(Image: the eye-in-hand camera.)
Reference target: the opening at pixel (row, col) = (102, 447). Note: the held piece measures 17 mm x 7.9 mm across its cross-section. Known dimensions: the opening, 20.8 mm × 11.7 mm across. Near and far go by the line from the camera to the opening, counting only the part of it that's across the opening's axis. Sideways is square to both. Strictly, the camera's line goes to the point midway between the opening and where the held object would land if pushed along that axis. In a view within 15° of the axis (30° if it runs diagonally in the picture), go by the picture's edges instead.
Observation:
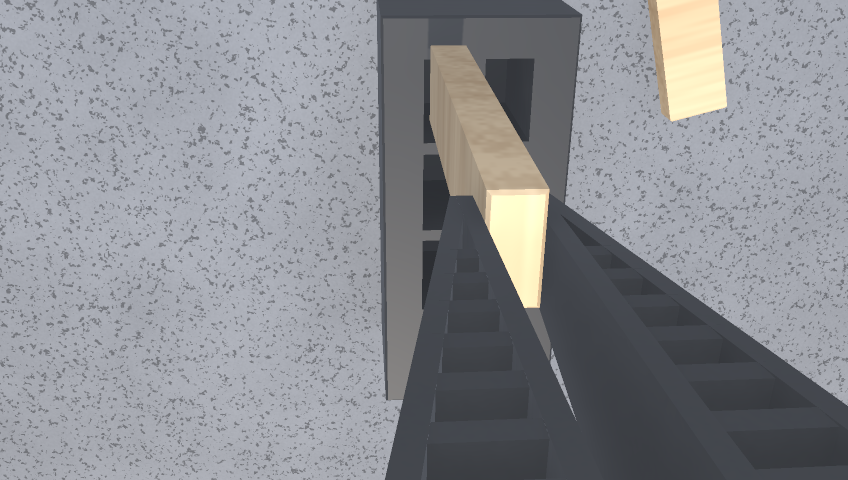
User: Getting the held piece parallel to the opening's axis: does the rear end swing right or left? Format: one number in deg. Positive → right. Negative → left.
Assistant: 0

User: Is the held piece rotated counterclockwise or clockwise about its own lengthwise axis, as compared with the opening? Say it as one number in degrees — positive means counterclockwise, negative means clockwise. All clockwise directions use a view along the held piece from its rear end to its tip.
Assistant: 0

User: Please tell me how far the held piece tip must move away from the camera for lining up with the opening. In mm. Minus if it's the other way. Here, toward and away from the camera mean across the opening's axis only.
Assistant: +7.8

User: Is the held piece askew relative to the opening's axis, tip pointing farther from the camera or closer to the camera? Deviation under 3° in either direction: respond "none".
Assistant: none

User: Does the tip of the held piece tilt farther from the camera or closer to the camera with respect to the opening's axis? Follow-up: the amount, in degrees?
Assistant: 0°
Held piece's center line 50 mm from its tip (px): [476, 156]
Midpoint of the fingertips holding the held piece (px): [498, 229]
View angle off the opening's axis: 17°
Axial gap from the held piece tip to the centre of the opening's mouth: 12.0 mm
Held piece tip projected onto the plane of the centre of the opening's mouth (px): [442, 70]
